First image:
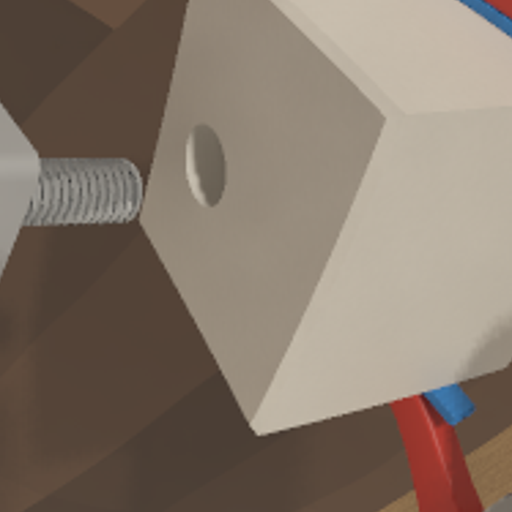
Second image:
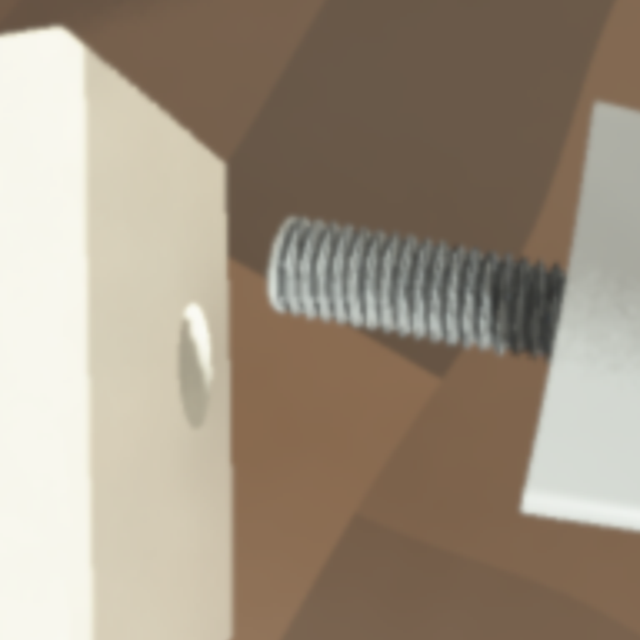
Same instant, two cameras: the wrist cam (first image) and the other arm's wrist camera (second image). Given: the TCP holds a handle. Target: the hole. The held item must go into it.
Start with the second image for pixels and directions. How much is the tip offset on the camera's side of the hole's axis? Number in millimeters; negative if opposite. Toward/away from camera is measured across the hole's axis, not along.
-7.3
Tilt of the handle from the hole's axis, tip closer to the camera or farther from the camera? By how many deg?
Farther, 8°
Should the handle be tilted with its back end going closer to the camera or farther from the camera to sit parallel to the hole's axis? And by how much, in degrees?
Farther, 8°
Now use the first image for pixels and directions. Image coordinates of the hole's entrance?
(205, 165)
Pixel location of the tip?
(124, 190)
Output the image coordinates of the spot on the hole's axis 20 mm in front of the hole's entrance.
(38, 183)
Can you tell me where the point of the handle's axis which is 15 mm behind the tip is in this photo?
(17, 191)
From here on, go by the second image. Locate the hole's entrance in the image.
(195, 367)
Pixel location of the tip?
(284, 263)
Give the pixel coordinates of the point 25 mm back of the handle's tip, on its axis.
(594, 321)
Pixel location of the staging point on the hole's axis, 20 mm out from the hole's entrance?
(463, 360)
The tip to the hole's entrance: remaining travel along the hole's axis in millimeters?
5.8 mm
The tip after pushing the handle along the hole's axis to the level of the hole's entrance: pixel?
(214, 266)
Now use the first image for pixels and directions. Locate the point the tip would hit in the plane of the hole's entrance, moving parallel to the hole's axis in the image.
(166, 186)
